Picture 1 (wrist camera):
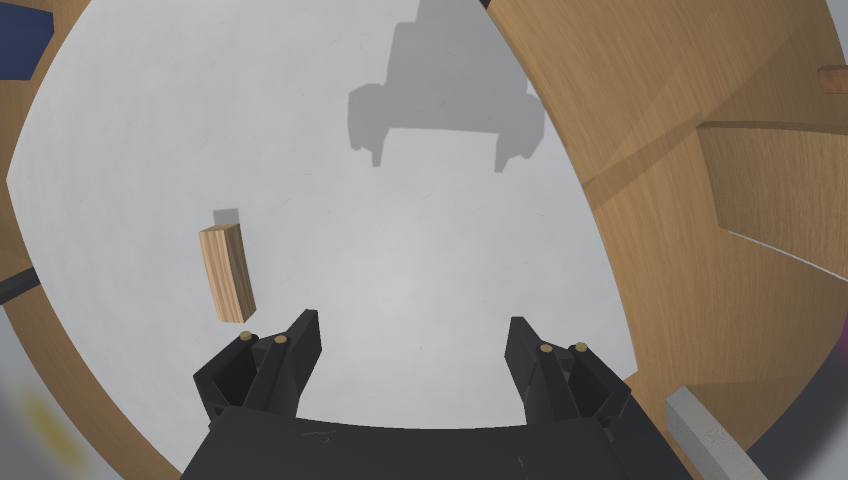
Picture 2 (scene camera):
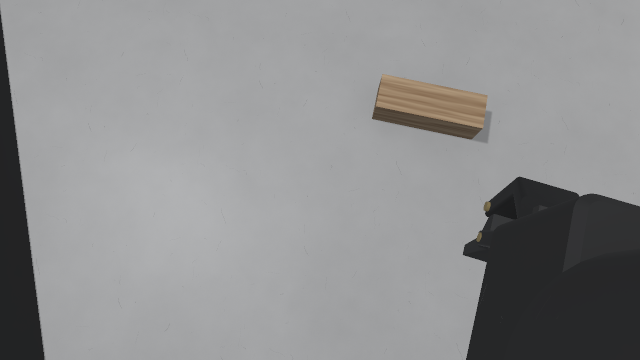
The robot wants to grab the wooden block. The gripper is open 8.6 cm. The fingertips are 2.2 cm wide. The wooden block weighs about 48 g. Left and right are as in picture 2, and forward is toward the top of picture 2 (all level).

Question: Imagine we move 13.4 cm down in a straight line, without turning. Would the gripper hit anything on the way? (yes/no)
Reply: no
